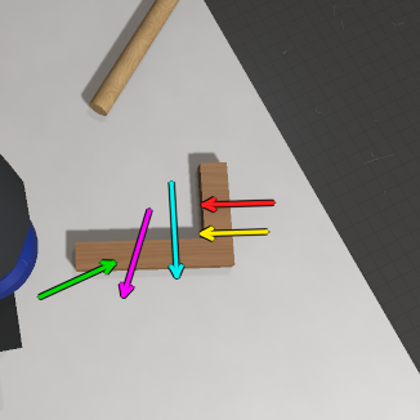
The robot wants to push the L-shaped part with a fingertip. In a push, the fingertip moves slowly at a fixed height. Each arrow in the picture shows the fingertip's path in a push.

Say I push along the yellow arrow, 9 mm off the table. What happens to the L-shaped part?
It slides along with almost no turn.
